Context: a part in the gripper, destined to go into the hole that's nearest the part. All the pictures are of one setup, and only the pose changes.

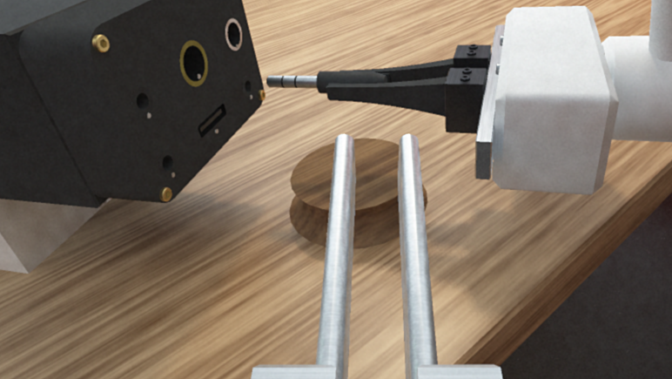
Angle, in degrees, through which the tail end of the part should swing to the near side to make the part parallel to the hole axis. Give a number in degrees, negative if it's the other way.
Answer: 0
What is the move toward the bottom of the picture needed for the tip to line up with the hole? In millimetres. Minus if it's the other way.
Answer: +2.9
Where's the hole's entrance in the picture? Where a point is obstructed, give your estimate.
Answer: [247, 86]
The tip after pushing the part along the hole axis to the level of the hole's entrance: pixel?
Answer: [249, 81]

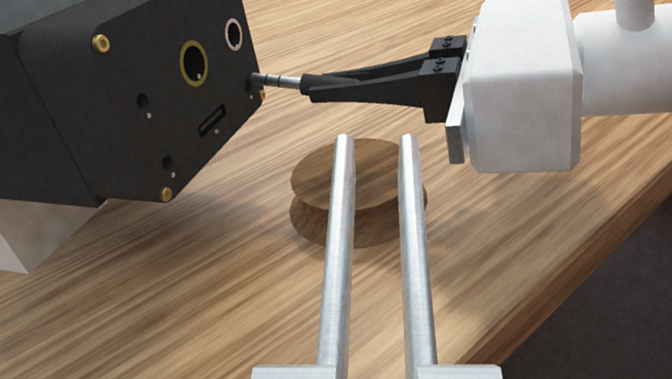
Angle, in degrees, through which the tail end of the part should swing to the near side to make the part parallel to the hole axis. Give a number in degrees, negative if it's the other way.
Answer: +2
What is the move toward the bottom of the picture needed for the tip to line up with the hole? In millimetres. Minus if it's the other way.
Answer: +4.5
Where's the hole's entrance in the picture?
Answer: [247, 86]
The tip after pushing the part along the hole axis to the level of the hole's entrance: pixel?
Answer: [250, 78]

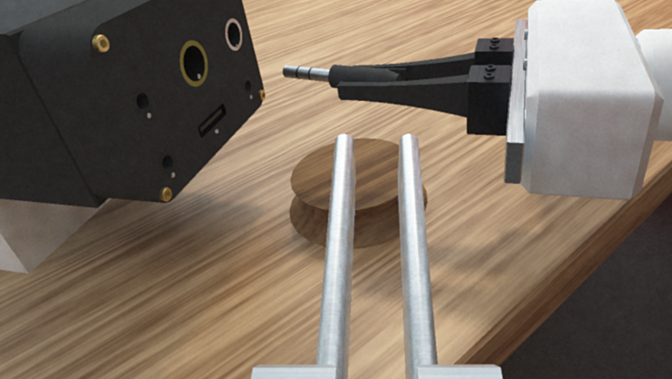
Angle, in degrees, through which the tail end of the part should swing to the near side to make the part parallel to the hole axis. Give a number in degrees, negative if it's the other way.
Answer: -11
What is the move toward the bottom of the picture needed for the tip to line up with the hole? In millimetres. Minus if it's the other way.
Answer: +8.2
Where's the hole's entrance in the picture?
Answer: [247, 86]
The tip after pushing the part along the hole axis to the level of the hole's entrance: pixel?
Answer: [245, 70]
